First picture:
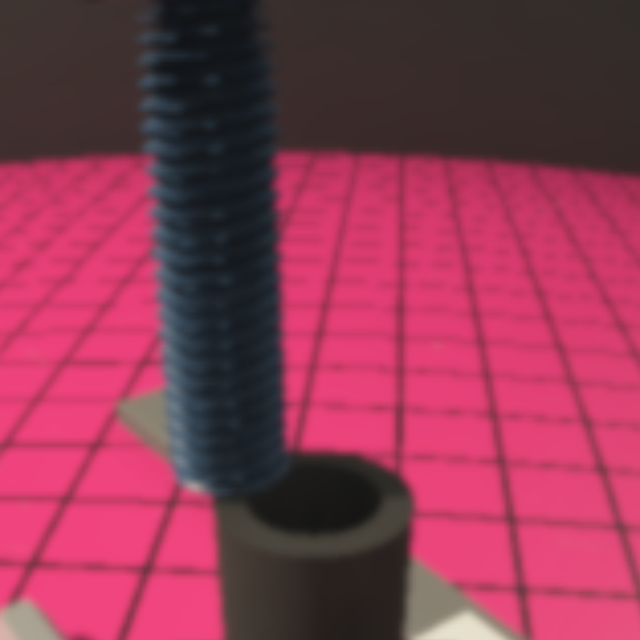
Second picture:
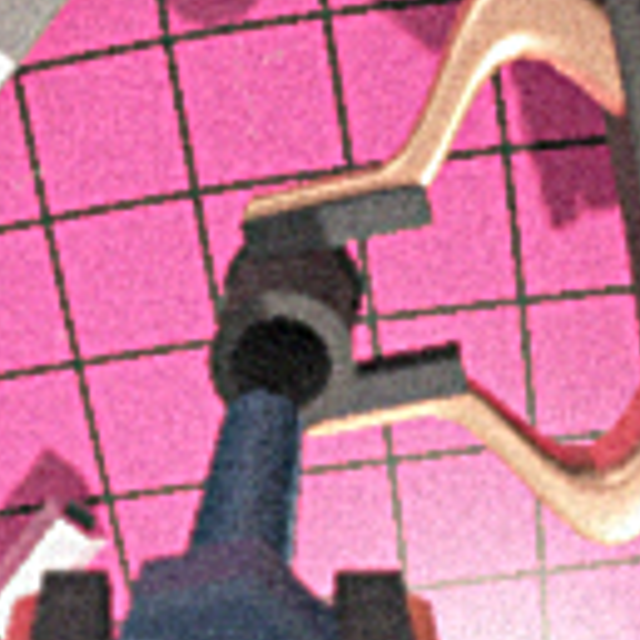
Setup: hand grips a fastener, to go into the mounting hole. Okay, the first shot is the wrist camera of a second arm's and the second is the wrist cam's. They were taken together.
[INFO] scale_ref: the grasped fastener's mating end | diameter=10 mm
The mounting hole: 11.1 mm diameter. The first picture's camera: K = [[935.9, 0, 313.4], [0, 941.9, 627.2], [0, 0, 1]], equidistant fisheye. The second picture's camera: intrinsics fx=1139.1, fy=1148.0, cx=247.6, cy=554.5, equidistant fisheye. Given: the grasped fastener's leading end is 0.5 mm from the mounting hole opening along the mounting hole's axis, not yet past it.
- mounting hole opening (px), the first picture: (313, 497)
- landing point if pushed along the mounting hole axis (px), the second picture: (262, 431)
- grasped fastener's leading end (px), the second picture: (262, 432)

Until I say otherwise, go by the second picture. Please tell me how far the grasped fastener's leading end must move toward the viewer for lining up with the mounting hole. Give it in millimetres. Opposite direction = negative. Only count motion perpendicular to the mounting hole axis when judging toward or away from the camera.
7.9

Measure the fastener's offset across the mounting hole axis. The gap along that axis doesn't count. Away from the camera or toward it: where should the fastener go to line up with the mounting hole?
Toward it

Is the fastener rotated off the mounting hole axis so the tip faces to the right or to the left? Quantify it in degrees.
right, 0.2 degrees
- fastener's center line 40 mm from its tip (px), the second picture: (229, 614)

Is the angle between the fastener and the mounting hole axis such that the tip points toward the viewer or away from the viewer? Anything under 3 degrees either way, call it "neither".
neither

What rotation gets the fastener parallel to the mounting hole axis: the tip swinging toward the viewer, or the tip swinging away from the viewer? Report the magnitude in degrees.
away, 0.7 degrees
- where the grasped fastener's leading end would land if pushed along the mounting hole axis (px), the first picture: (230, 473)
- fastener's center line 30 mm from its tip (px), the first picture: (209, 101)
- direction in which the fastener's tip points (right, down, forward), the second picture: [0.08, -0.45, 0.89]
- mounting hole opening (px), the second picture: (281, 365)
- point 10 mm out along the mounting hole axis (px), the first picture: (313, 383)
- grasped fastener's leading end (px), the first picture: (230, 468)
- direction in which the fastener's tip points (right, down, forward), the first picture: [0.01, 0.78, 0.63]

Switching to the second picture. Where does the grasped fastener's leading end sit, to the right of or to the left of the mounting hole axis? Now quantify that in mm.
left, 0.9 mm

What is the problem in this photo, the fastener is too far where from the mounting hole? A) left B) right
A
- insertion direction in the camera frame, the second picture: [0.07, -0.44, 0.89]
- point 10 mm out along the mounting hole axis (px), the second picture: (276, 394)
